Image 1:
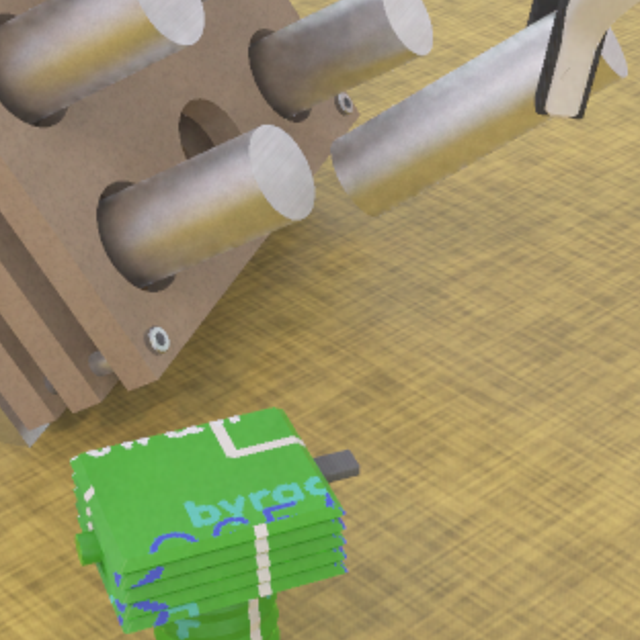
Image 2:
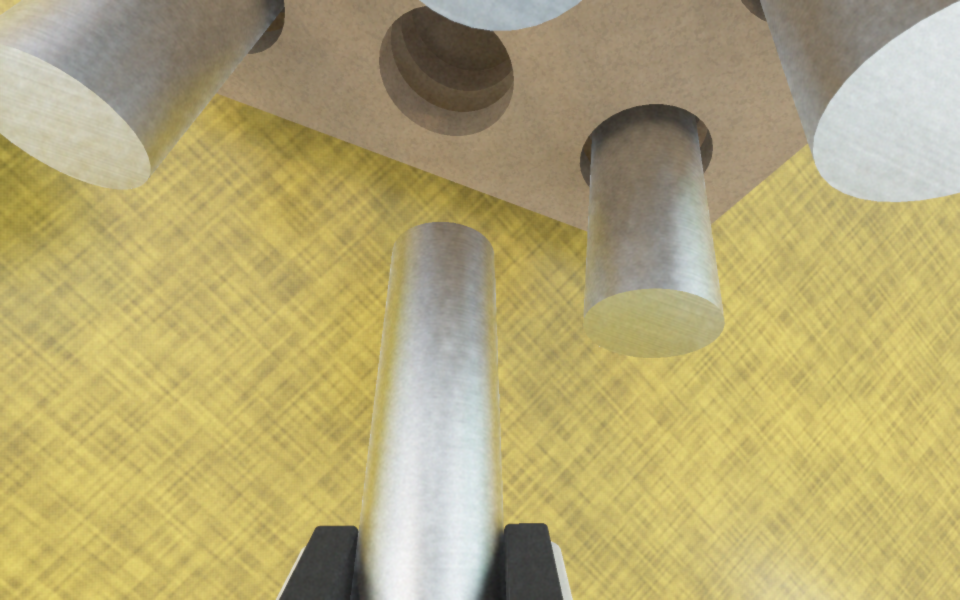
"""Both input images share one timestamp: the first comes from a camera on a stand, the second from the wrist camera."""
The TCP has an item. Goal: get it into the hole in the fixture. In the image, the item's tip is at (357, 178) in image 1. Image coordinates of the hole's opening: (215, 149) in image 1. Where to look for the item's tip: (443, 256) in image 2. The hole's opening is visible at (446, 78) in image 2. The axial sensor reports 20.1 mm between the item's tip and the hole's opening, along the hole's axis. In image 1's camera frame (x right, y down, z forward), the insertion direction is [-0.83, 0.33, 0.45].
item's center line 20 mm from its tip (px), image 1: (432, 134)
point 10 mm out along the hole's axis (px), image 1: (252, 132)
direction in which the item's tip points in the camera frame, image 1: [-0.83, 0.45, 0.33]
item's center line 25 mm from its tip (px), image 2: (438, 379)
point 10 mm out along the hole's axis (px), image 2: (433, 114)
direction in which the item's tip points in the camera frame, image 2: [-0.01, -0.83, 0.56]
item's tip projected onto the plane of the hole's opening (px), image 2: (462, 183)
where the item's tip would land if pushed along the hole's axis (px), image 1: (284, 209)

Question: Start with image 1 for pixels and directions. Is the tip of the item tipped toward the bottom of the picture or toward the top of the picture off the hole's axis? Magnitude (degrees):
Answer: 6 degrees down

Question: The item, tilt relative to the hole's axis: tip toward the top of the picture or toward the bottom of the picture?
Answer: down

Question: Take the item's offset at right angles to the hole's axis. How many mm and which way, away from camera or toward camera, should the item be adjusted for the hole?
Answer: 14.8 mm toward the camera.

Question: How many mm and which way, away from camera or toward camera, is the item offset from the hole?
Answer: 14.8 mm away from the camera.

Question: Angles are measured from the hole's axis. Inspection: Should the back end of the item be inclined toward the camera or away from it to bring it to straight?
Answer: The back end should be inclined 8° toward the camera.

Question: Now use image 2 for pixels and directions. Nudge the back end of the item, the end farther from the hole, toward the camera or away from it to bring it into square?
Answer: Away from it

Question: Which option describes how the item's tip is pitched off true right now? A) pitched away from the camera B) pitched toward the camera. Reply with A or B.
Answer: A

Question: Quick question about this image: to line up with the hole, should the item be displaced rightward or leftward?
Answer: It should be displaced leftward.

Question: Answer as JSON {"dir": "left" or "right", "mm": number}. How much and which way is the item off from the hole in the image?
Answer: {"dir": "right", "mm": 8.5}
